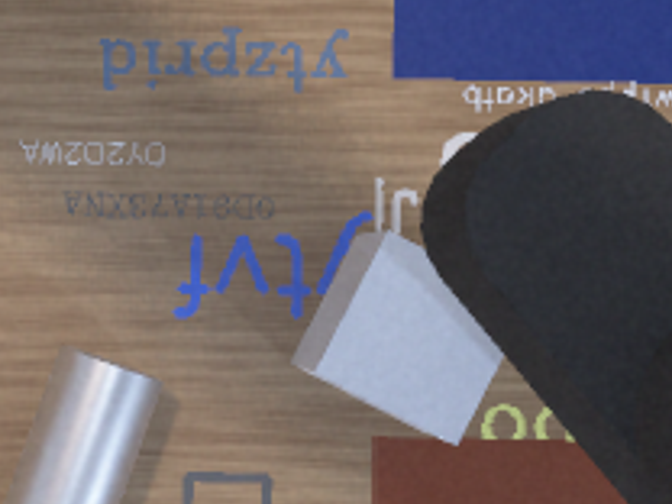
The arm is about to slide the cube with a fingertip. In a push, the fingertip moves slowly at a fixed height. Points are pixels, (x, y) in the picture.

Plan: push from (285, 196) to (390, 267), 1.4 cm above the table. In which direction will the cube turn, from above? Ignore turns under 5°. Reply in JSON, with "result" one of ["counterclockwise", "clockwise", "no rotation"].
{"result": "clockwise"}
